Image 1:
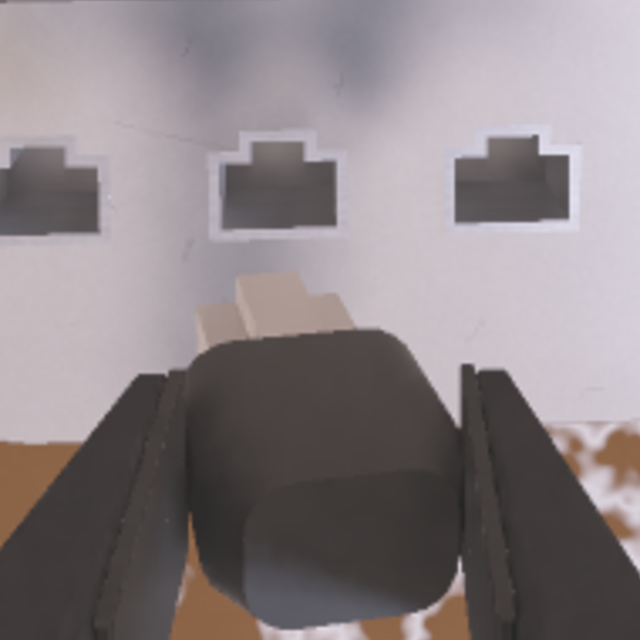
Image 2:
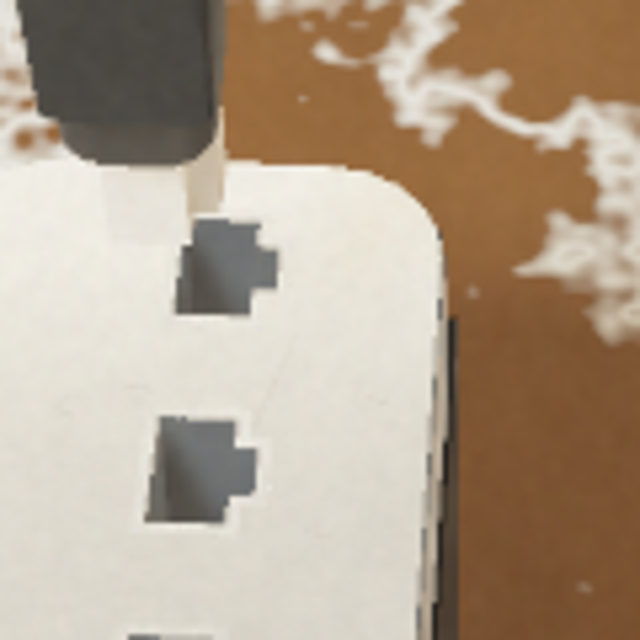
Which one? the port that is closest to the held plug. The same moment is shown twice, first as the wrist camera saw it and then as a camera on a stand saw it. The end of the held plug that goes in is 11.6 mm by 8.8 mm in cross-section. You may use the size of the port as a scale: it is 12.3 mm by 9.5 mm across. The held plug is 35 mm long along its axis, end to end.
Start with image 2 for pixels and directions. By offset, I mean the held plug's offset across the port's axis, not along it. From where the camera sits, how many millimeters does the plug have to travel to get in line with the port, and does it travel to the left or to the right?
0.7 mm, to the right
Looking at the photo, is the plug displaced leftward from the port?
Yes
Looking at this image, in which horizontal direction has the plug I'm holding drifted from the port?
To the left.
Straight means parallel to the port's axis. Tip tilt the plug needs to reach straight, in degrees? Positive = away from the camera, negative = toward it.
-9.3°
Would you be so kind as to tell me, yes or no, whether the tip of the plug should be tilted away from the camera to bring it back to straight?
No
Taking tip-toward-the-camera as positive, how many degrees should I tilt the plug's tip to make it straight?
9.3 degrees
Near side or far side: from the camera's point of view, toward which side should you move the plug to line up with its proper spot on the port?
Near side
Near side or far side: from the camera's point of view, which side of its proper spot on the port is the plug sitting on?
Far side
